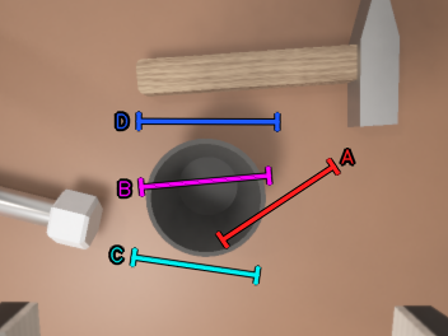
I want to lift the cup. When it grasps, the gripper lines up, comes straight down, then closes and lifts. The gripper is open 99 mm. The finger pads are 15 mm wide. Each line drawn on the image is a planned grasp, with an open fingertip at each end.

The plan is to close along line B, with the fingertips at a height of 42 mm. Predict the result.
It's held firmly, and lifts cleanly.
